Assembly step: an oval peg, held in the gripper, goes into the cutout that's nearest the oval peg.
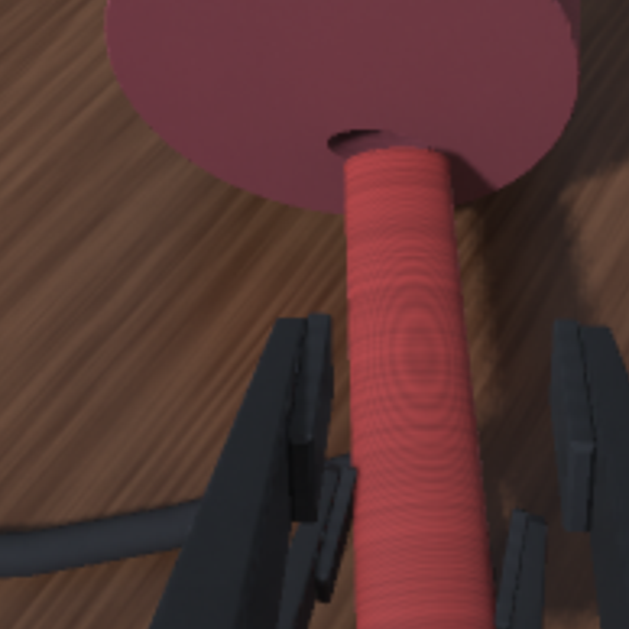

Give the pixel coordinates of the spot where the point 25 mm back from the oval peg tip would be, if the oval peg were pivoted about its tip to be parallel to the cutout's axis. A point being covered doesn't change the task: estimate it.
(380, 287)
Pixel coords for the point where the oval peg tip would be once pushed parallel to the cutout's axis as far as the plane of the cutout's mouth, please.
(399, 141)
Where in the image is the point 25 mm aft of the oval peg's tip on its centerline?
(404, 288)
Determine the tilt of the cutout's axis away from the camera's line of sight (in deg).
51.4
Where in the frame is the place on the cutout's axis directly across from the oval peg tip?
(376, 171)
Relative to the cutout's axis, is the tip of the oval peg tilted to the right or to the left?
left
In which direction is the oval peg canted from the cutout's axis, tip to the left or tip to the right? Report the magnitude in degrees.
9.2° left
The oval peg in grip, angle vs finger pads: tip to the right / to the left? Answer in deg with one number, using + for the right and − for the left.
-16.9
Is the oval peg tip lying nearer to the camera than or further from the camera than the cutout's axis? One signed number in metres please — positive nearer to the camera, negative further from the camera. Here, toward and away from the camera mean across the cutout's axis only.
0.0029
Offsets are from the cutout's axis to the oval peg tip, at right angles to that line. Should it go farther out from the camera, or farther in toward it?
Farther out from the camera, 2.9 mm.
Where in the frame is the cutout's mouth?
(379, 148)
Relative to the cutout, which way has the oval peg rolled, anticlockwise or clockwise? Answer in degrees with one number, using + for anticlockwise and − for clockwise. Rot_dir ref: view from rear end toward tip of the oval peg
0.4
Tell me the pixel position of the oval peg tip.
(396, 164)
